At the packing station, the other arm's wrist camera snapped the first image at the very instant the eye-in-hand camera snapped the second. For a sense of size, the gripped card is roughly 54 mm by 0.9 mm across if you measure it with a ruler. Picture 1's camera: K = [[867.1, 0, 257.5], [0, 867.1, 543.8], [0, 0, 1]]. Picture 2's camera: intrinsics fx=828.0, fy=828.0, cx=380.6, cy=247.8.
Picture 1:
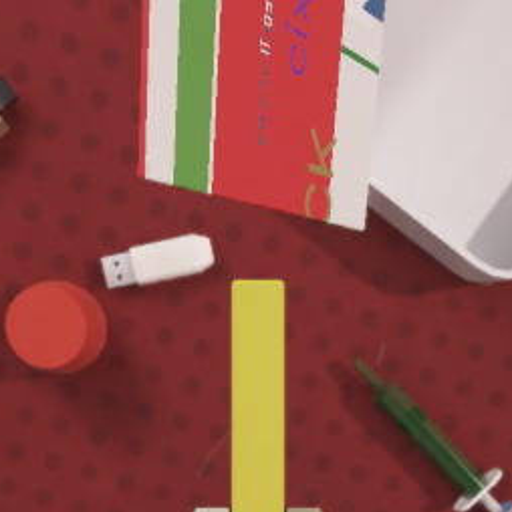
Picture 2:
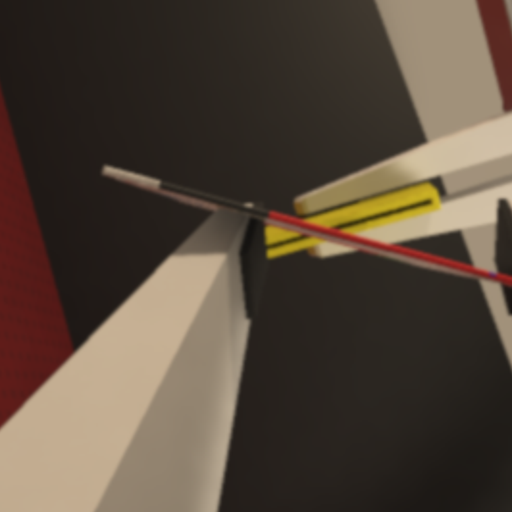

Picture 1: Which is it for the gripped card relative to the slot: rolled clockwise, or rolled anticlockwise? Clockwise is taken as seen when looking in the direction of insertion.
Clockwise

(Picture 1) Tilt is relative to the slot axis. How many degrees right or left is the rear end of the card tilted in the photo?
3.8° right.

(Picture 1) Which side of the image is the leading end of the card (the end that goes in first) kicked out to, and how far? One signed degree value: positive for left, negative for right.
3.8°

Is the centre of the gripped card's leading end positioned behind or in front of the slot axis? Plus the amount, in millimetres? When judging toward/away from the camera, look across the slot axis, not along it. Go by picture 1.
Behind, 2 mm

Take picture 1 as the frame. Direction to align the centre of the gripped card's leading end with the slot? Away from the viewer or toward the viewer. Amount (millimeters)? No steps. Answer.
Toward, 2 mm

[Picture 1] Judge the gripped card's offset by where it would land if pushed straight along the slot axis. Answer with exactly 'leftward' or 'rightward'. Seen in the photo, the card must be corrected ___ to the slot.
leftward

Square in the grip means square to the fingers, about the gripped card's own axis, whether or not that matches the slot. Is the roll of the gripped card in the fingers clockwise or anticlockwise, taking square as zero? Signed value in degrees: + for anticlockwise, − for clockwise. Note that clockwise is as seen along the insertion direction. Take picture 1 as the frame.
-16.1

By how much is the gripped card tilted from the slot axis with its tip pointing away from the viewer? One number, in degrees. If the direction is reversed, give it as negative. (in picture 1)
8.8

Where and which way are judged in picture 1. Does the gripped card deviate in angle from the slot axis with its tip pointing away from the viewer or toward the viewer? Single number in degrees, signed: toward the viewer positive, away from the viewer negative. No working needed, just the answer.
-8.8
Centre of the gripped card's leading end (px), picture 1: (273, 209)
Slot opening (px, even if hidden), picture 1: (258, 320)
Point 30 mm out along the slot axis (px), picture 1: (258, 75)
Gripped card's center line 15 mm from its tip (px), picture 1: (281, 82)
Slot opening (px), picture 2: (322, 231)
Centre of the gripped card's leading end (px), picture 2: (304, 232)
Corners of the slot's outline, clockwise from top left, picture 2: (218, 258), (426, 199), (427, 205), (219, 263)
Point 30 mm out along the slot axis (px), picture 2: (311, 246)
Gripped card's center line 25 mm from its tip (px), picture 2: (308, 232)
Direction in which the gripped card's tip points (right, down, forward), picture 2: [-0.12, -0.02, 0.99]
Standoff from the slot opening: 14 mm
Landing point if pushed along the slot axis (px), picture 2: (310, 226)
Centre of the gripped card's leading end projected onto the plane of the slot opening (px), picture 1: (273, 323)
